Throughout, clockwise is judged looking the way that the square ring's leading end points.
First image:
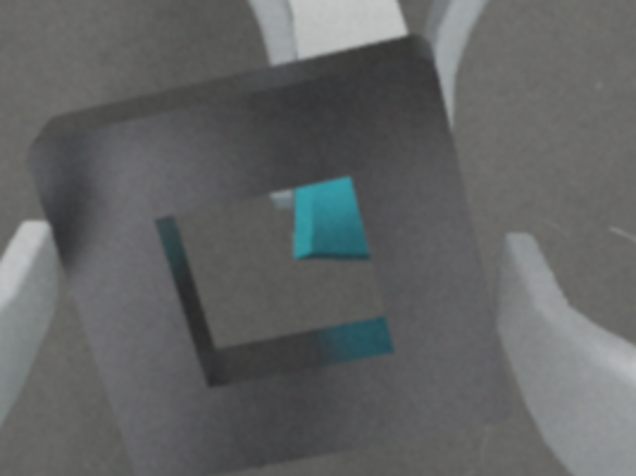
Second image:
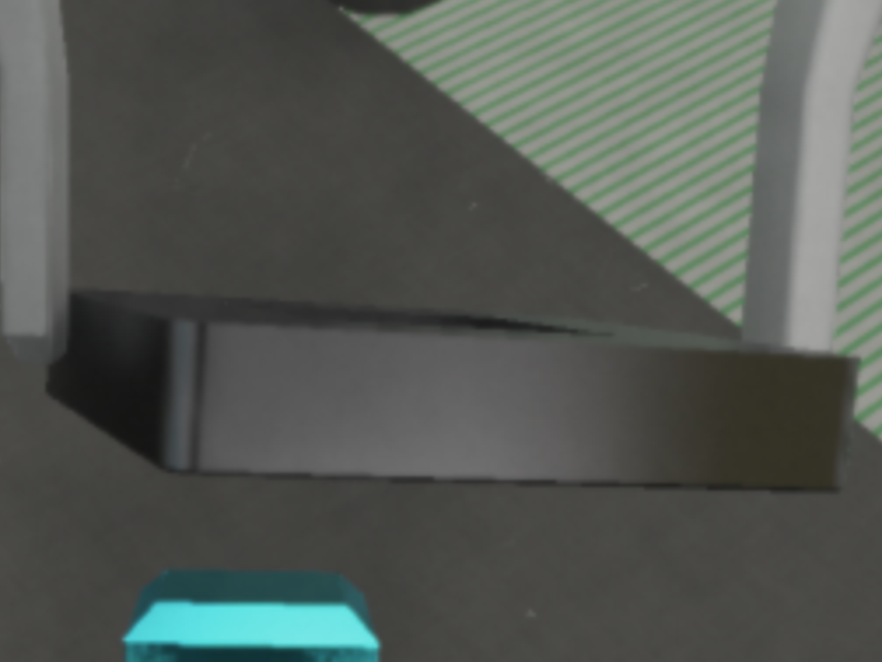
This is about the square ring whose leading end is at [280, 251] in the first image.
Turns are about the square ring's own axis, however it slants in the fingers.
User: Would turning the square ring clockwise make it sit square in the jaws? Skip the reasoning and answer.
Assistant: Yes
